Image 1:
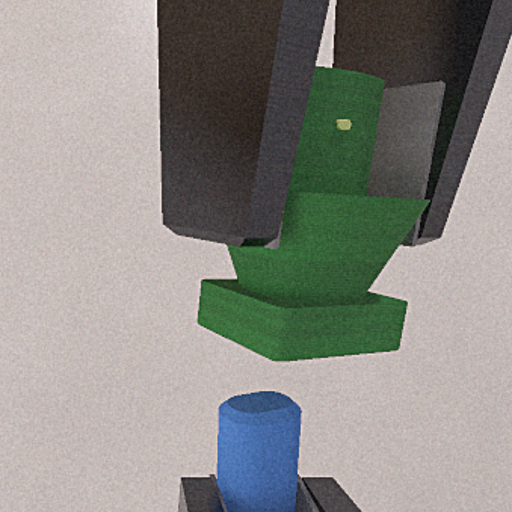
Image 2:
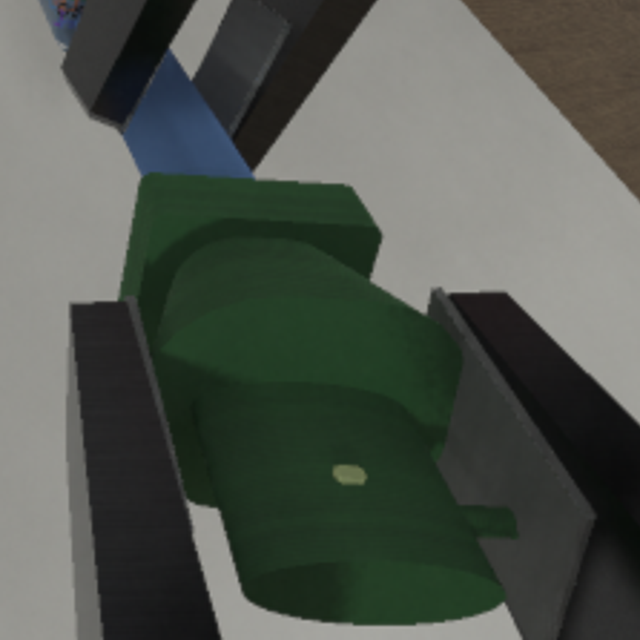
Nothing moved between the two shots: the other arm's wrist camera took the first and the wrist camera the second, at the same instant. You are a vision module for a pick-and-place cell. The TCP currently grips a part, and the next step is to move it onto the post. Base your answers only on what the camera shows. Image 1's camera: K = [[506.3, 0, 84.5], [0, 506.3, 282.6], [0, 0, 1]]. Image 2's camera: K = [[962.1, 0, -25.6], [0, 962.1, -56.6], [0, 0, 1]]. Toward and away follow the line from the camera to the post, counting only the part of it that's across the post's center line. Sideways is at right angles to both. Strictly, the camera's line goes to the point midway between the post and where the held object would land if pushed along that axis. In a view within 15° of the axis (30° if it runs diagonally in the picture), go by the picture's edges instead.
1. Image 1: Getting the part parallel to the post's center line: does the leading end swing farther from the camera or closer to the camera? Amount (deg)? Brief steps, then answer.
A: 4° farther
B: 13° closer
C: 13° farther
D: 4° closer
If it were straight, the part would be seen about 71° from end-on
It's seen about 75° from end-on
Its tail end leans 75 - 71 = 4° farther from the camera, so its leading end points closer to the camera
So: A

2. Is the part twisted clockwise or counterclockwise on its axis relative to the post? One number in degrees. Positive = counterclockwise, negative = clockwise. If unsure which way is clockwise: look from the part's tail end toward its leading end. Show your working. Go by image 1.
Across its leading end, its midline runs from [251, 319] to [343, 356]
Matched to the post, that would run from [256, 319] to [338, 357]
So it's rolled about 6° counterclockwise
So: +6

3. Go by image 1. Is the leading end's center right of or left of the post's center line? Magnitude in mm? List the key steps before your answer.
Leading end at [292, 336], post at [260, 401]
Gap along the axis ≈ 13.1 mm
Pushed straight on, it lands at [288, 406]
Its miss has a component of 28.7 px right
Scale that way ≈ 6.02 px/mm
Offset = 28.7 / 6.02 = 4.8 mm
So: right, 4.8 mm
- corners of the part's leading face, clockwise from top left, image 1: [193, 323], [304, 316], [403, 351], [275, 363]
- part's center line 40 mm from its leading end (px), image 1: [327, 88]
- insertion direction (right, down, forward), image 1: [0.04, 0.97, 0.23]
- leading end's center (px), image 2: [232, 249]
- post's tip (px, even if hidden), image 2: [214, 207]
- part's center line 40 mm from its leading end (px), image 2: [365, 570]
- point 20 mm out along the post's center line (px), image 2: [274, 314]
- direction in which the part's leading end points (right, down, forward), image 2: [-0.02, -0.37, 0.93]
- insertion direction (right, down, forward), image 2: [-0.12, -0.37, 0.92]
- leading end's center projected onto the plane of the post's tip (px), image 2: [196, 184]
